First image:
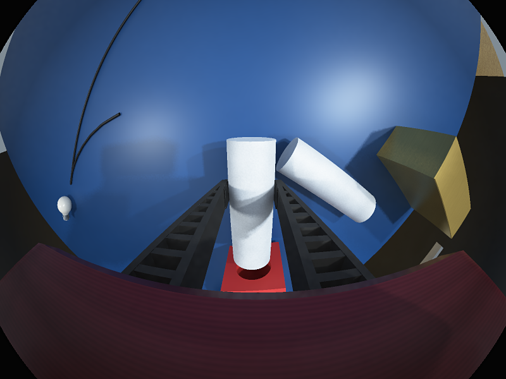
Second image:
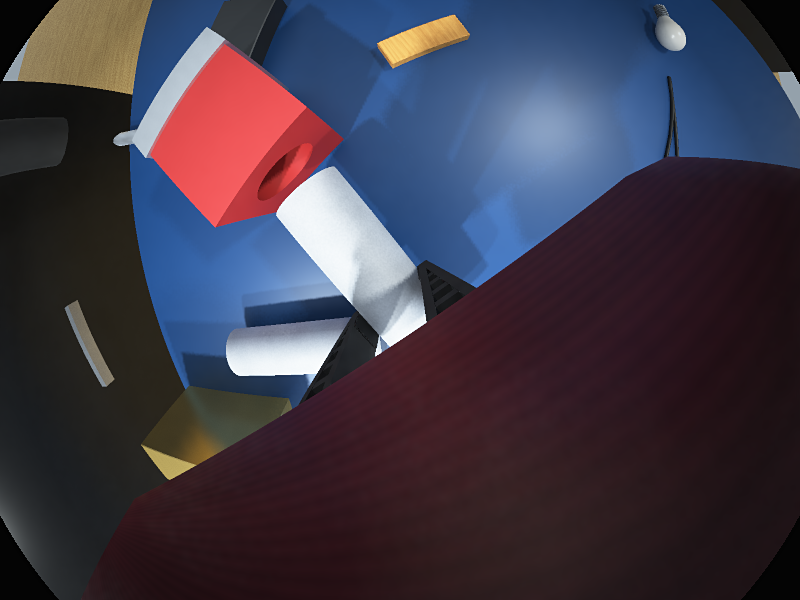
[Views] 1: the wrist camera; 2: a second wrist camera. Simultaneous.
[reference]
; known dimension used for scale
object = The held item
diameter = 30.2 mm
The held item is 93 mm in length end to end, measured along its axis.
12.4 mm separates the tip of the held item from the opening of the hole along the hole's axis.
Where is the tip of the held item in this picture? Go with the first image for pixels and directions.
[251, 256]
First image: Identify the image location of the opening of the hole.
[253, 266]
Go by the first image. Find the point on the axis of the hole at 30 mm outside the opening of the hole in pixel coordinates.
[248, 240]
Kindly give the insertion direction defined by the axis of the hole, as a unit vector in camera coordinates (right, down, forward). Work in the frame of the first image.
[0.12, 0.93, 0.35]
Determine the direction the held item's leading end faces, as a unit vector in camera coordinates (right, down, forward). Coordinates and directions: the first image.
[0.00, 0.93, 0.37]
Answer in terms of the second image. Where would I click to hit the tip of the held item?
[306, 191]
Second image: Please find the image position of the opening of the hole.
[285, 172]
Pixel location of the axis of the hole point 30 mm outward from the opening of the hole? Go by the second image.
[337, 221]
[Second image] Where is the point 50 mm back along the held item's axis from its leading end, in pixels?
[384, 285]
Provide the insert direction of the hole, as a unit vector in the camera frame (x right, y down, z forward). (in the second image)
[-0.70, -0.66, -0.26]
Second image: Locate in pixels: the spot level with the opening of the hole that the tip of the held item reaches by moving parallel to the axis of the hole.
[285, 172]
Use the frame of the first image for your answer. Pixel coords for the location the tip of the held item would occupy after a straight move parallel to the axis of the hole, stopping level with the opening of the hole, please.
[253, 266]
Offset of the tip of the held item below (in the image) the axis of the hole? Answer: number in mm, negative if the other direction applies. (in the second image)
0.1
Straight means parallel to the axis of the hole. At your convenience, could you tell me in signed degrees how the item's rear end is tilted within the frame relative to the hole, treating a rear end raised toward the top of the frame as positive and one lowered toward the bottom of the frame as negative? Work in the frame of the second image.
-7°
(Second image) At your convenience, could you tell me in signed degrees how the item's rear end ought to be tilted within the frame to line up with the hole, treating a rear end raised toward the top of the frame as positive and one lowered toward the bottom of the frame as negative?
+7°
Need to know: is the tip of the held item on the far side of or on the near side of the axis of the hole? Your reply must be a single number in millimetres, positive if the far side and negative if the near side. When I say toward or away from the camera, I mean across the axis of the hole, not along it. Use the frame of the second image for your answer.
0.1
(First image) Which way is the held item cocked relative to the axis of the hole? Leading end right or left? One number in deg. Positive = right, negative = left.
-7
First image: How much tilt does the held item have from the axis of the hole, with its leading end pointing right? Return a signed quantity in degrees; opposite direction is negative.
-7
